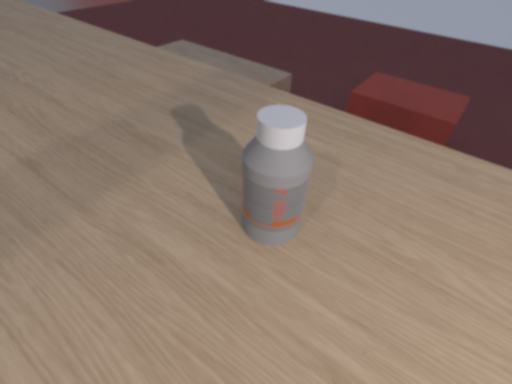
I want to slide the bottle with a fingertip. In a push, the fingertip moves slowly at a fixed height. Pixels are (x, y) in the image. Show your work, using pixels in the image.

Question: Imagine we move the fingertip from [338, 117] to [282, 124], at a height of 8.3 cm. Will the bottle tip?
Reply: Center of mass: [274, 183]
The push is 8.3 cm up, and the edge of the base is 2.2 cm past the center of mass.
Tipping takes table friction over about 0.3, and most tables have more.
Answer: Yes.
